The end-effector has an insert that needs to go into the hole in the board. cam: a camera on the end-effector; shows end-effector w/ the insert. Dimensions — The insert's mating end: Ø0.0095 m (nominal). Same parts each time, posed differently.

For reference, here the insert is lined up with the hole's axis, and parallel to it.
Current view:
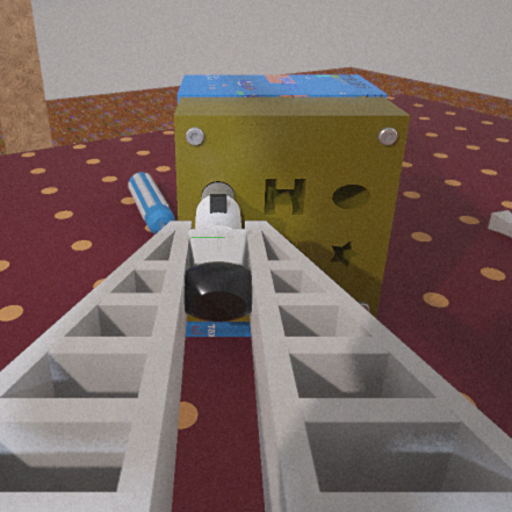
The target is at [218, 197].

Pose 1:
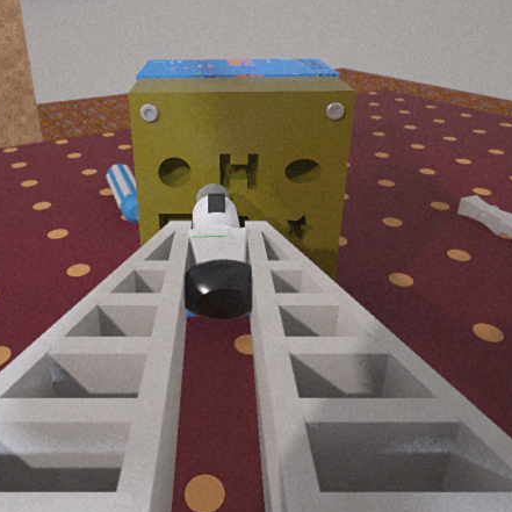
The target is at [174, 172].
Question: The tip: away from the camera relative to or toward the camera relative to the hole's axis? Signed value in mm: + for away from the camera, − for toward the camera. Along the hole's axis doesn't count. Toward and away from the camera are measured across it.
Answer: 4.0
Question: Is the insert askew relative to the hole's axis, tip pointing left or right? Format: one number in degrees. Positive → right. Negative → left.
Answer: -2
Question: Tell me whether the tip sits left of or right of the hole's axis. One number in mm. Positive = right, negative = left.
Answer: 11.8
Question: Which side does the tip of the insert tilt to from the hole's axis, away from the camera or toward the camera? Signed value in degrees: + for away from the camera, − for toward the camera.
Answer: 1
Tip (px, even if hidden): [213, 198]
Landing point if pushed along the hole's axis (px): [213, 188]

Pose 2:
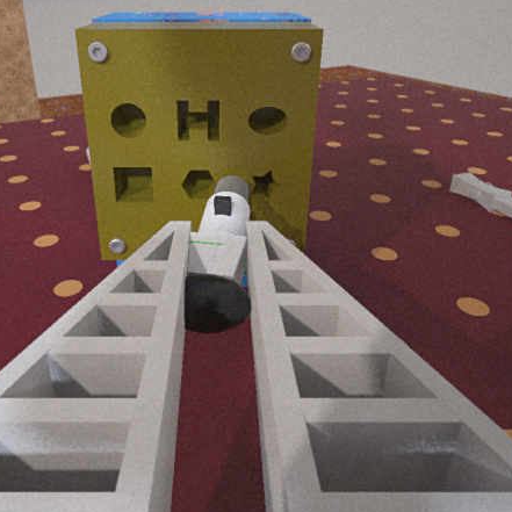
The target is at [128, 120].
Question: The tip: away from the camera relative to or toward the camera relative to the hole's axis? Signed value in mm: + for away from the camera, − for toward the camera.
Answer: 12.2
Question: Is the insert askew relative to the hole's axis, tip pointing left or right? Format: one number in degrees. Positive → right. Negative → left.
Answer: 6
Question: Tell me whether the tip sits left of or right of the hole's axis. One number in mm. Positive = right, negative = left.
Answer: 32.2
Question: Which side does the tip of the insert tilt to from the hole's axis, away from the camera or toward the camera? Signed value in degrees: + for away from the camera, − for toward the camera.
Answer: -9
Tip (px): [232, 189]
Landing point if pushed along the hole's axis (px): [232, 184]

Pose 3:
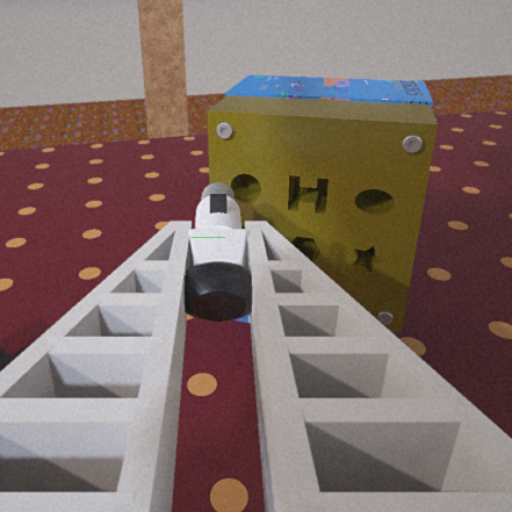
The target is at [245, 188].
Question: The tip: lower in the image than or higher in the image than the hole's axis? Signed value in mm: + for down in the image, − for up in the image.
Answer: -2.2
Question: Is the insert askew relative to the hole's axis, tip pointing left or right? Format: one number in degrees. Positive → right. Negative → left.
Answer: -17
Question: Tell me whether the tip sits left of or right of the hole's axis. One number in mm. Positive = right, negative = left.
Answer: -4.8
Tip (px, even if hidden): [218, 197]
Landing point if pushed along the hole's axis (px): [230, 180]
